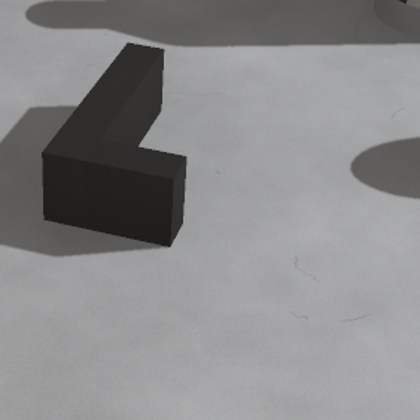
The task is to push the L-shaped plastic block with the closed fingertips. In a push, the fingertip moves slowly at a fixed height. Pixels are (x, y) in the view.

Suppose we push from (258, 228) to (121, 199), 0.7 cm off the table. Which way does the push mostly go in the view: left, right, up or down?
left

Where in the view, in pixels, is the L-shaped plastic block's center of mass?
(114, 144)

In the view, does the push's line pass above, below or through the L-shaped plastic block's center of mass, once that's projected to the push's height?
Below it

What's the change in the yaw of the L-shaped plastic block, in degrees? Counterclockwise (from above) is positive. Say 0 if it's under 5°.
-24
